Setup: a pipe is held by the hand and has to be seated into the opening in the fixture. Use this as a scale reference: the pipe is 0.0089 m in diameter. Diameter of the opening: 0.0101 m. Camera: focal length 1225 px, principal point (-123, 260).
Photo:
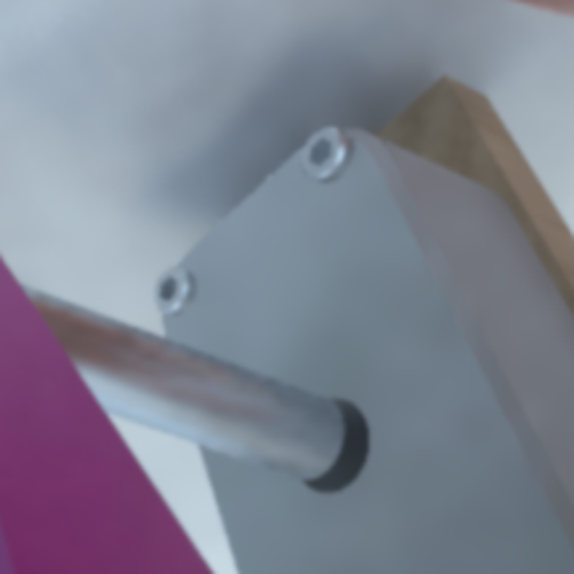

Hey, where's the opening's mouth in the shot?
(329, 445)
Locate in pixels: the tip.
(310, 438)
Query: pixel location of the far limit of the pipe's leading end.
(282, 430)
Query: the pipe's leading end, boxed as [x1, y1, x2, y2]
[279, 397, 343, 479]
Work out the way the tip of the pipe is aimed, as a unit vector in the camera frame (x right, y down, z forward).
[0.88, 0.32, 0.36]
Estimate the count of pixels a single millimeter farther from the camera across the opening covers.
7.6
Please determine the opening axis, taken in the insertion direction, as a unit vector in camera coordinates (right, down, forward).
[0.86, 0.27, 0.44]
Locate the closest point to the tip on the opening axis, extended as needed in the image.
(315, 440)
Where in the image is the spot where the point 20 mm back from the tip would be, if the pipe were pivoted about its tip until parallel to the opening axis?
(166, 396)
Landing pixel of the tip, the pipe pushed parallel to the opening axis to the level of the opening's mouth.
(325, 442)
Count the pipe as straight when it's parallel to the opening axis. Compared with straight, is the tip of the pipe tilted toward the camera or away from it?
The tip is tilted 5° toward the camera.
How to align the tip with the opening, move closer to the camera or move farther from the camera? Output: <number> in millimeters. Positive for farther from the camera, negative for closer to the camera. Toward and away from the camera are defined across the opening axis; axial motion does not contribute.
-0.7
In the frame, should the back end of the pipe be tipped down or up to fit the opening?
down
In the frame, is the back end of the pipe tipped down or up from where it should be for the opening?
up
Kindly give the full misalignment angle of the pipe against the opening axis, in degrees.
6
